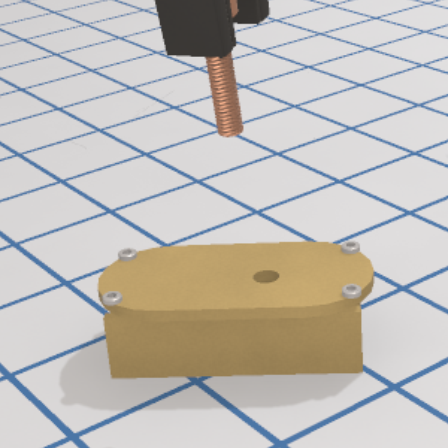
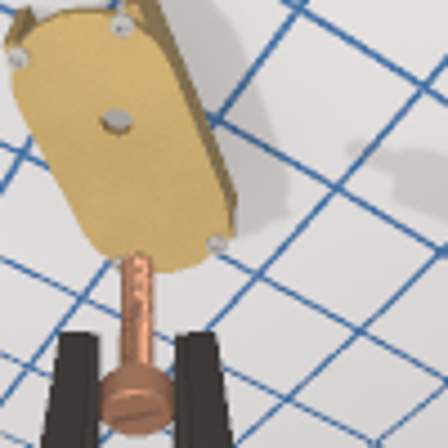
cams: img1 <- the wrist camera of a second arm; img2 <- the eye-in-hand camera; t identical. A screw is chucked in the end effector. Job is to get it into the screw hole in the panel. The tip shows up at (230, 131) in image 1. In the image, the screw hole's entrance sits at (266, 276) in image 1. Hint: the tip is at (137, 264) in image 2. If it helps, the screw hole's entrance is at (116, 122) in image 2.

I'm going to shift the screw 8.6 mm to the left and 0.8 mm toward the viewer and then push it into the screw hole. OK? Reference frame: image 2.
No. Swing the screw's back end 6 deg to the left, pivoting on its tip. Then make that move, and slide it straight in.
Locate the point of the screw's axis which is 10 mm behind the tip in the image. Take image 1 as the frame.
(224, 91)
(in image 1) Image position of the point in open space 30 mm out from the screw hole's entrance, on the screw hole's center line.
(257, 163)
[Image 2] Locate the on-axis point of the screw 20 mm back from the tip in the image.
(137, 349)
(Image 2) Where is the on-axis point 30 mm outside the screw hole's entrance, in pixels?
(98, 212)
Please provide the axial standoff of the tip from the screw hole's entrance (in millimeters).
41.1
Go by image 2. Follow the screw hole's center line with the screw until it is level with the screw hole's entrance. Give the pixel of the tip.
(157, 133)
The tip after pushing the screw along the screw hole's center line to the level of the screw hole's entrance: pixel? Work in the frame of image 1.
(244, 291)
